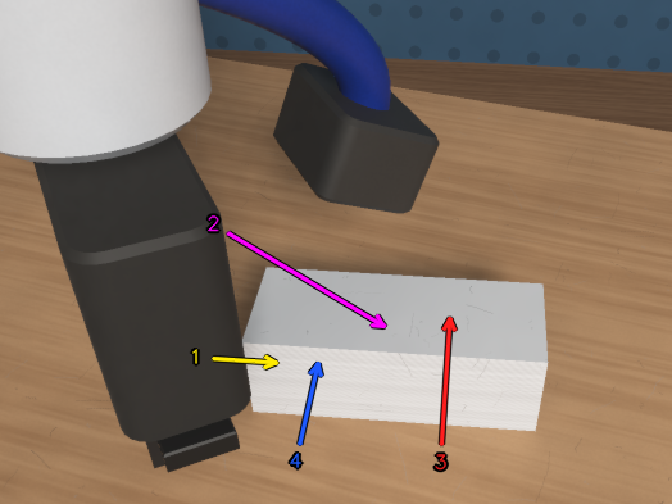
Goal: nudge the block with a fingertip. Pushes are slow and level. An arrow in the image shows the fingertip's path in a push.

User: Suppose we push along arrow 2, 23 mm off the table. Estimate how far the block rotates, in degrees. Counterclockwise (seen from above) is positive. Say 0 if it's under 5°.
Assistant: 30
